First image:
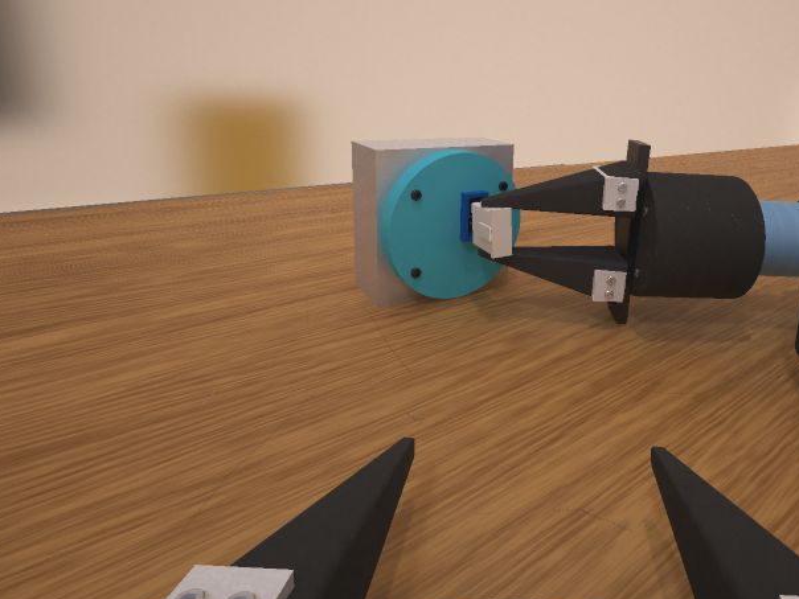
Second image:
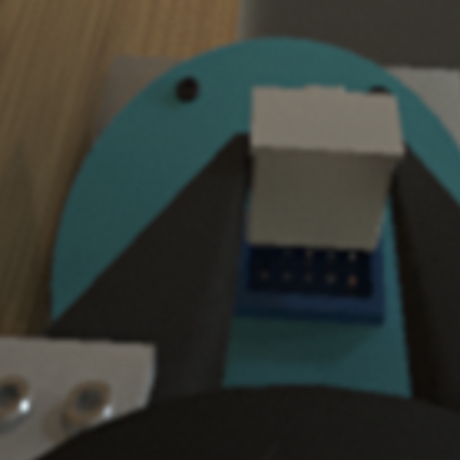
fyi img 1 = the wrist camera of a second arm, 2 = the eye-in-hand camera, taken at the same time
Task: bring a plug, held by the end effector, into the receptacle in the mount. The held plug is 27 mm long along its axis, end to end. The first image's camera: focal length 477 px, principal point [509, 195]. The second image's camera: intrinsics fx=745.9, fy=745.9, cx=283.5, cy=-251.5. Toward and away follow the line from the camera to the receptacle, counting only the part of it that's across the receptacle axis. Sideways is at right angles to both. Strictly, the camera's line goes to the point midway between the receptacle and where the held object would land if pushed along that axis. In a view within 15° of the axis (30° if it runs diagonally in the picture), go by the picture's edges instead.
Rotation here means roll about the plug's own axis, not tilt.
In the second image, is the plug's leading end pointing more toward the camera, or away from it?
away

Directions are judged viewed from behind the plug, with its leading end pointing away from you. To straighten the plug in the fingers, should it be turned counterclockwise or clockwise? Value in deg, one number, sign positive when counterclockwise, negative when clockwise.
-3
